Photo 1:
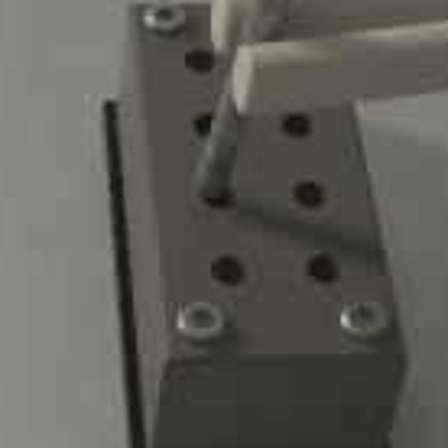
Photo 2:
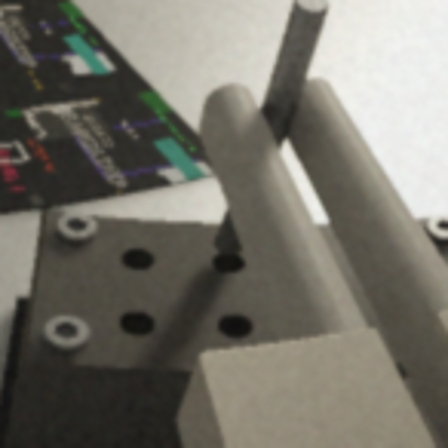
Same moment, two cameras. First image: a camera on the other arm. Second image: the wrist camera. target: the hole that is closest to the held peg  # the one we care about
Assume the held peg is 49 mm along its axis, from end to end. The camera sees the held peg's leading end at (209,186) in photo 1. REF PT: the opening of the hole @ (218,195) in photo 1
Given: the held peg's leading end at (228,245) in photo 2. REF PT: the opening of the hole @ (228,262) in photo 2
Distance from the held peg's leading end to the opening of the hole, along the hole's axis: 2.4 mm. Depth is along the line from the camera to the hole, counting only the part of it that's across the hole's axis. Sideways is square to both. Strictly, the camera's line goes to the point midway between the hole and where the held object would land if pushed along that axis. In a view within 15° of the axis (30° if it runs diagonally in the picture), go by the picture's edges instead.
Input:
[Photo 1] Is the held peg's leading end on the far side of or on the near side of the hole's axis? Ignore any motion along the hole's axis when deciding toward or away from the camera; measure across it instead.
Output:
near side
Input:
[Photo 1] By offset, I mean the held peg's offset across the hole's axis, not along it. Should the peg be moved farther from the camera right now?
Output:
Yes
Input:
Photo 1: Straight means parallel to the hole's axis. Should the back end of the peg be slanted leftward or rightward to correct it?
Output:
It should be slanted leftward.
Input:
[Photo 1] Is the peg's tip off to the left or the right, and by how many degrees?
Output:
The left, 7.0°
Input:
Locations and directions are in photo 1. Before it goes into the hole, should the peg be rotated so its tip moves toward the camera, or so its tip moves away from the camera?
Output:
It should be rotated so its tip moves away from the camera.
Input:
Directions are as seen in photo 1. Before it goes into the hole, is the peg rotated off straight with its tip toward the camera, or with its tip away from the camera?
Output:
It's rotated with its tip toward the camera.
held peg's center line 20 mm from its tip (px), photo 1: (242,88)
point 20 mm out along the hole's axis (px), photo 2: (255,169)
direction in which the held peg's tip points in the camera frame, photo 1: [-0.20, 0.78, 0.60]
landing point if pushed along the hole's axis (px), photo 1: (208,197)
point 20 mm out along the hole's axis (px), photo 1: (233,100)
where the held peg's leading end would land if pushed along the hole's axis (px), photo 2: (225,255)
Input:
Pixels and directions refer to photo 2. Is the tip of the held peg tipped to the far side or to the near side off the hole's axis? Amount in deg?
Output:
far side, 6.8°
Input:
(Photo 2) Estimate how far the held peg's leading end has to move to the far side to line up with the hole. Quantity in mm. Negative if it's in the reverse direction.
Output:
-1
